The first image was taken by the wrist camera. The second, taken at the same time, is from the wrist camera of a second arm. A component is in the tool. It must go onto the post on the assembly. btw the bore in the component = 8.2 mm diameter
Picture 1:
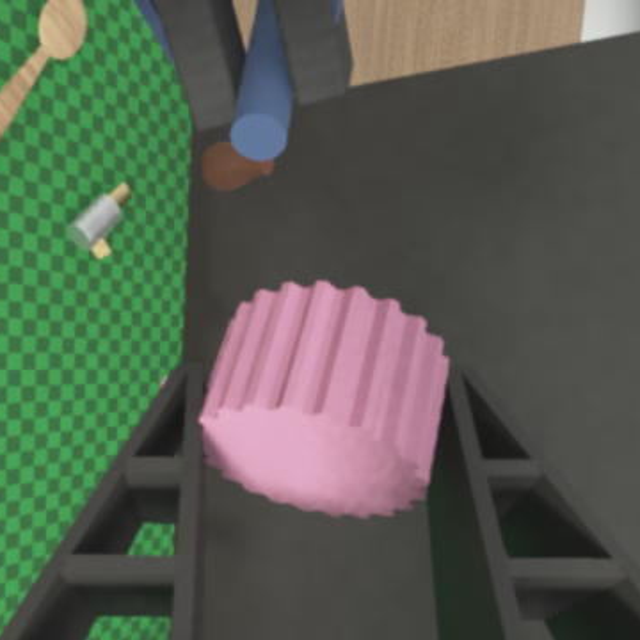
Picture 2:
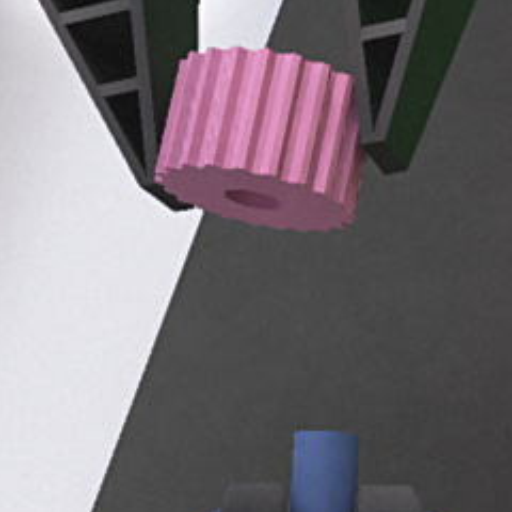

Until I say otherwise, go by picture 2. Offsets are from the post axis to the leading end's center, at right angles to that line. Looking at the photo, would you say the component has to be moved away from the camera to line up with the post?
No

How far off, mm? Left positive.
11 mm

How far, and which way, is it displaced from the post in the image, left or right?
11 mm left

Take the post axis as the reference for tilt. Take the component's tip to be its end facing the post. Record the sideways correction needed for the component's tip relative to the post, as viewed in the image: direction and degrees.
Right, 7.7°

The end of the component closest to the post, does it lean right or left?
It leans left.

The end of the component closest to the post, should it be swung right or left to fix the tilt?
It should be swung right.

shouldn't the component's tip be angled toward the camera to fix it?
yes

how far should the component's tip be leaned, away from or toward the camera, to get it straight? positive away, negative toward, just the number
-2.5°

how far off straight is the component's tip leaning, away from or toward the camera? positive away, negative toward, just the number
+2.5°
